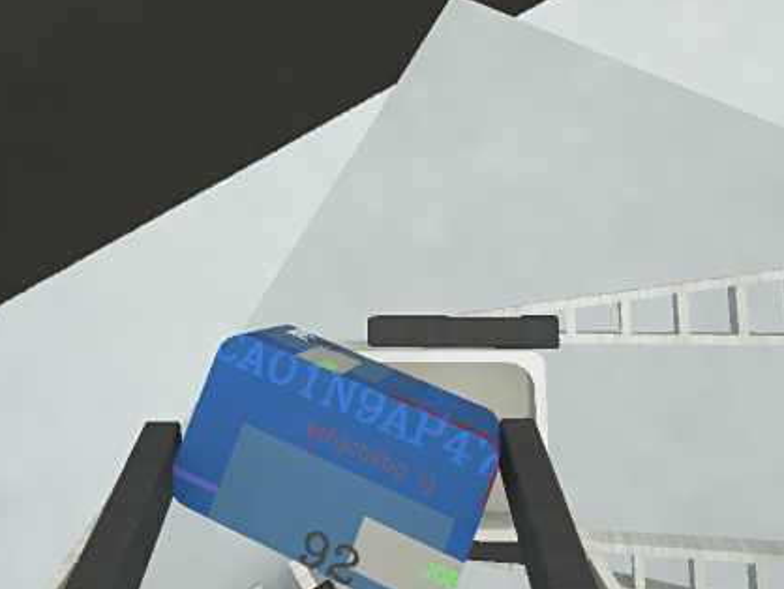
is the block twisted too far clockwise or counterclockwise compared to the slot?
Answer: clockwise

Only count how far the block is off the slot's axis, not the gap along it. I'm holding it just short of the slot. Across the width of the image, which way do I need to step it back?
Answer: To the right.

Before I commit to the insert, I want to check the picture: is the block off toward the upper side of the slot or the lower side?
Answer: It's off toward the upper side in the picture.

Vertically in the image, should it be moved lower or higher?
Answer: Lower

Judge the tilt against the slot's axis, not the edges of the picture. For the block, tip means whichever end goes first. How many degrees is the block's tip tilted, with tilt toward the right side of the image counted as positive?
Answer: 5°

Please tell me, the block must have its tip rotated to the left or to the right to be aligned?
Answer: To the left.

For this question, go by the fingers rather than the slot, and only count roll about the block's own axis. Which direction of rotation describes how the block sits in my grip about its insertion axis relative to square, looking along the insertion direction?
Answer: Clockwise

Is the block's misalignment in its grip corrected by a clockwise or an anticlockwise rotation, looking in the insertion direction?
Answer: Anticlockwise

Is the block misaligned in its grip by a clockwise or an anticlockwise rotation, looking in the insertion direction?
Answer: Clockwise
